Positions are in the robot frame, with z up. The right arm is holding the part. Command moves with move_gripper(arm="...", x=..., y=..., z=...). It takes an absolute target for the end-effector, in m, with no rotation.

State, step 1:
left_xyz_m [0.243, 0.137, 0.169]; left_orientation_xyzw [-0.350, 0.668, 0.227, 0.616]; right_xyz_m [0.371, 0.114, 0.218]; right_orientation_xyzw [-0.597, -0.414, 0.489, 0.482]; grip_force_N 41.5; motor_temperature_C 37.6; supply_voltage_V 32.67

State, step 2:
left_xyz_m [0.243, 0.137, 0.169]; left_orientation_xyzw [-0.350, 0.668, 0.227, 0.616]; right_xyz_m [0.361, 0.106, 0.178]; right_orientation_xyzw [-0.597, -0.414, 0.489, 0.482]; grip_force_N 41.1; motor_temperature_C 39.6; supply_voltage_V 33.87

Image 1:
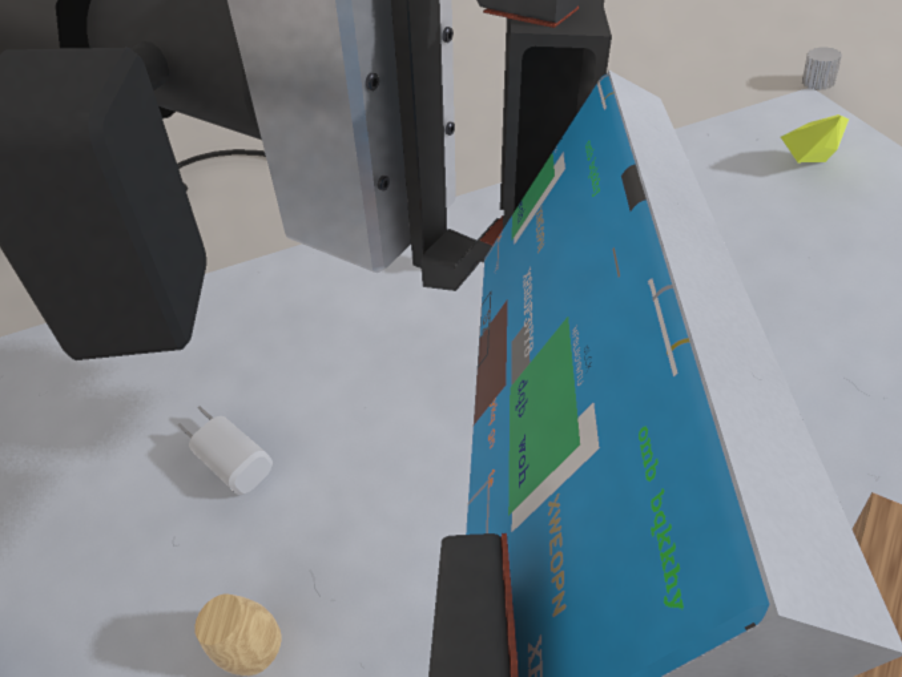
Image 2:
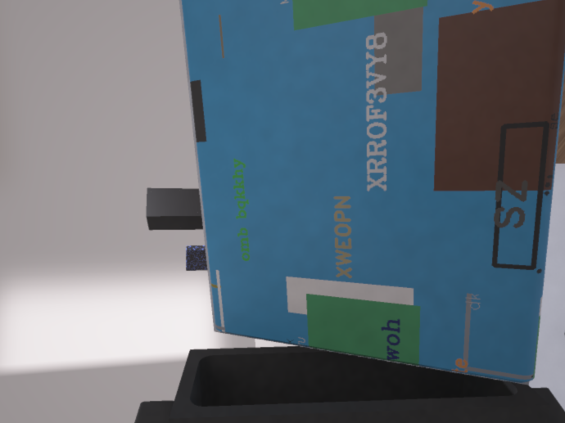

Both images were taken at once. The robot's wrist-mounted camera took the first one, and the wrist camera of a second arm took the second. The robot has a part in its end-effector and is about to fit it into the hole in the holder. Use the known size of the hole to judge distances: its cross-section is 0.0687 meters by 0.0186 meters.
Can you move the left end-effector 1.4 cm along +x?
move_gripper(arm="left", x=0.257, y=0.137, z=0.169)
